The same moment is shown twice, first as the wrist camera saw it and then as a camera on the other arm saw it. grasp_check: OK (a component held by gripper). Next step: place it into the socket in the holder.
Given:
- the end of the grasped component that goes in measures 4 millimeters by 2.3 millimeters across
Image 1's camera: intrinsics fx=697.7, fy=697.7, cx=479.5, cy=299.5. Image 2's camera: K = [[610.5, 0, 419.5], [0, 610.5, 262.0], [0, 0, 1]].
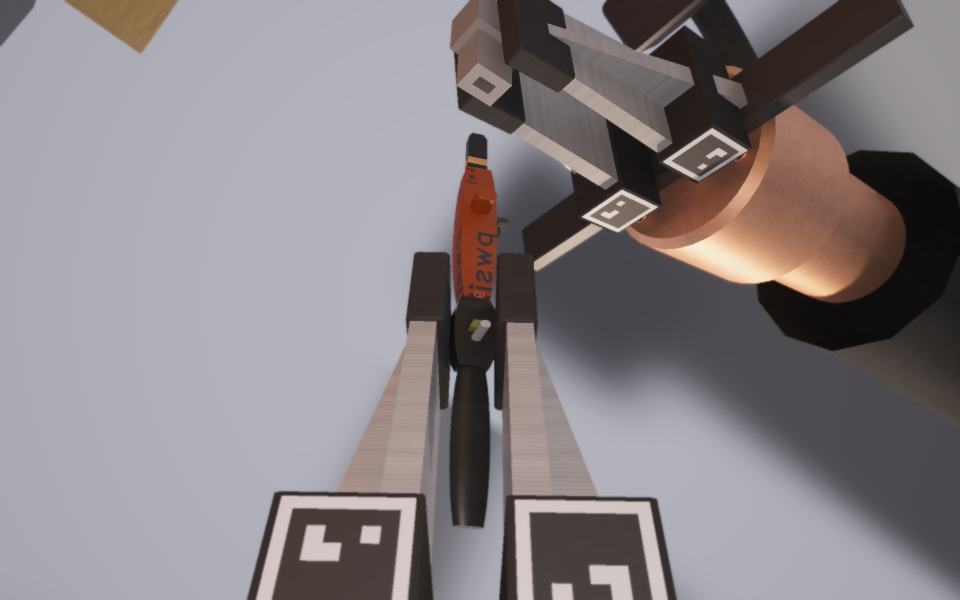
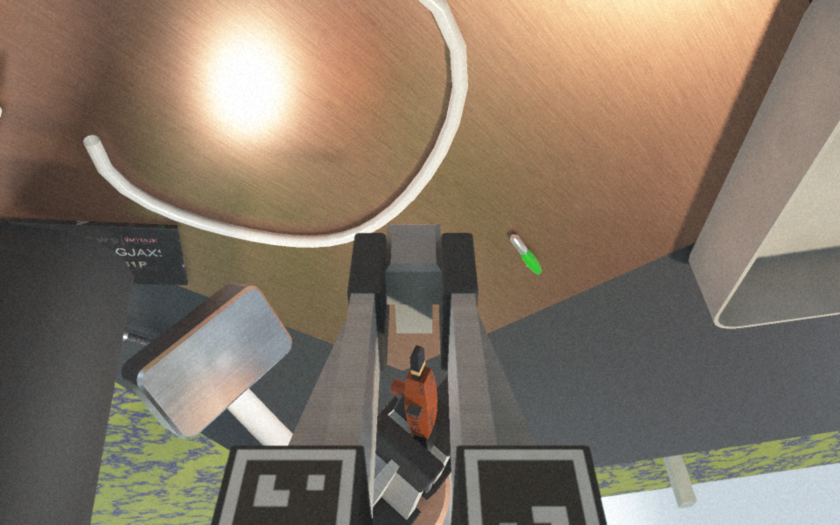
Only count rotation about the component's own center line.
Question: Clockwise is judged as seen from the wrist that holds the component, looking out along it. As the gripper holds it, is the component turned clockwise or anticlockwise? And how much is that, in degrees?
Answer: 15.8° clockwise
